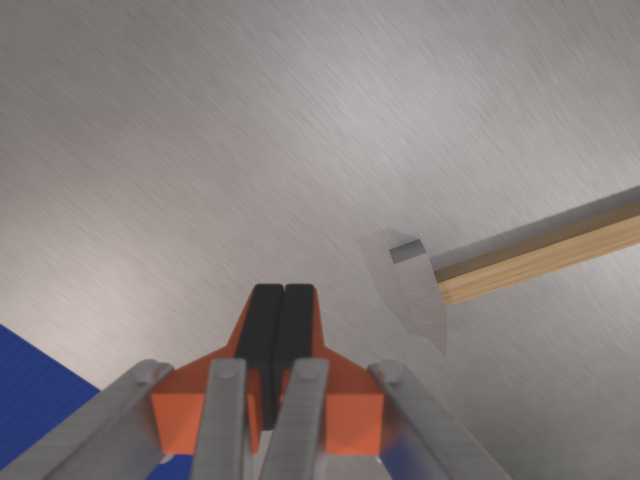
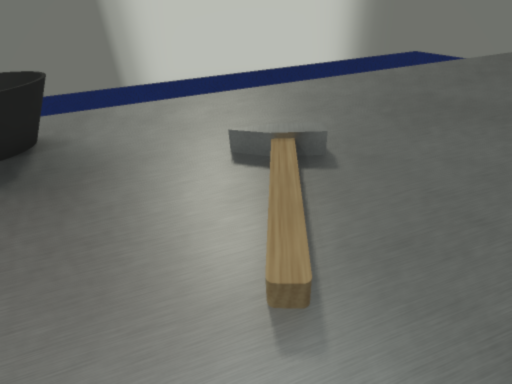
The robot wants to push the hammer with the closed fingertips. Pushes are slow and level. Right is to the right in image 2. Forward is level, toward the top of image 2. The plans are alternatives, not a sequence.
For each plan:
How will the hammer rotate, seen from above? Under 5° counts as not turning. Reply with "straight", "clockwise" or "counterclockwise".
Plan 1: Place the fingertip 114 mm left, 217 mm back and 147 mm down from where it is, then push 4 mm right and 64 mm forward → straight
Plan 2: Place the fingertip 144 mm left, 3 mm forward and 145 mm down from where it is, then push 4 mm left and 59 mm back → counterclockwise
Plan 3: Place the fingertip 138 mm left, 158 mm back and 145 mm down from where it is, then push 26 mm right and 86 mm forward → counterclockwise
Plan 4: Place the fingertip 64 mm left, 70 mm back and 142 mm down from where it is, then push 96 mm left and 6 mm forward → clockwise
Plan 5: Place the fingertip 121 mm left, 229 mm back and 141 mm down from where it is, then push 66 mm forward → straight
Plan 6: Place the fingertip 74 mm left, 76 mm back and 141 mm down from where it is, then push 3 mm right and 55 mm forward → counterclockwise
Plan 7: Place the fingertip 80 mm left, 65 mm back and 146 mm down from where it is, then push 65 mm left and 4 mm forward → clockwise
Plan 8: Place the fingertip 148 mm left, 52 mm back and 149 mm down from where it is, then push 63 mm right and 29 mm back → counterclockwise
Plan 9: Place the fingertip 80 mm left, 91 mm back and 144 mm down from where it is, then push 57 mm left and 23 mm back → clockwise
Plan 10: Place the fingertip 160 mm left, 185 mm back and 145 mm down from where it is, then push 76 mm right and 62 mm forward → counterclockwise
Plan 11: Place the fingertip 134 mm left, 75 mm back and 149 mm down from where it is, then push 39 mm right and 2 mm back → counterclockwise
